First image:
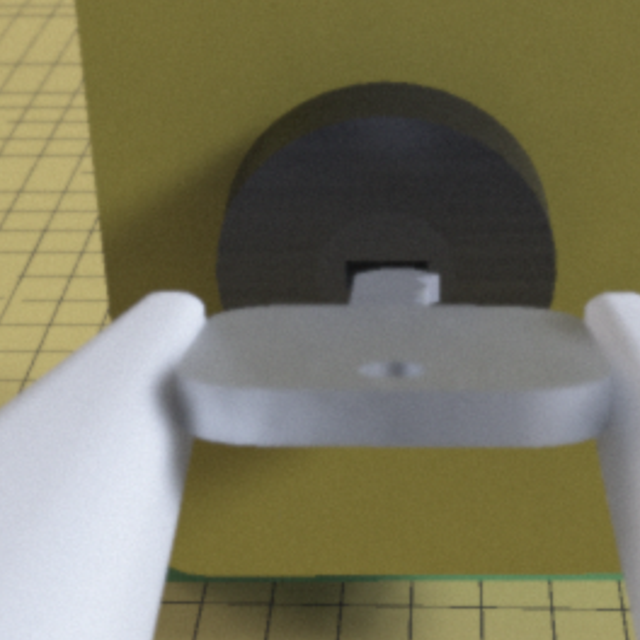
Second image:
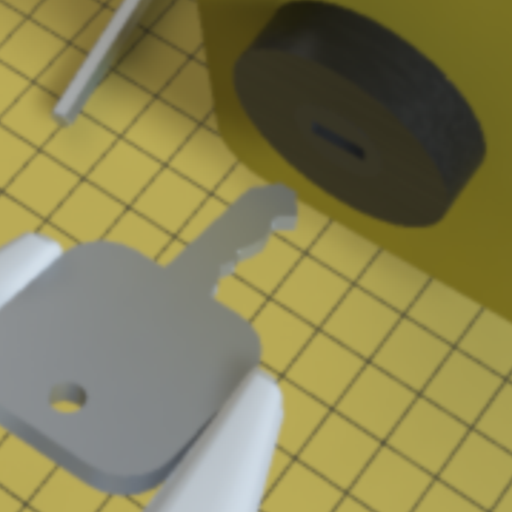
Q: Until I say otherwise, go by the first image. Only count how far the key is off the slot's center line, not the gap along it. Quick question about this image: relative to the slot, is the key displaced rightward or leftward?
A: It's displaced rightward.
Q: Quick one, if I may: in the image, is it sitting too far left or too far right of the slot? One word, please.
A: right
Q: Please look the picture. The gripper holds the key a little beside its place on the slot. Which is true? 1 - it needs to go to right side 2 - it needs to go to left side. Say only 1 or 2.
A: 2
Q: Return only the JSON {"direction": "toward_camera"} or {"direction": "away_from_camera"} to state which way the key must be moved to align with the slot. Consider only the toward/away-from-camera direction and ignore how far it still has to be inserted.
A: {"direction": "away_from_camera"}
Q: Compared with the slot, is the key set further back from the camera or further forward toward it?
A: Further forward
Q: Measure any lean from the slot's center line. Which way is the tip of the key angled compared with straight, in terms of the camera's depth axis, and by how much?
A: Away from the camera, 18.5°
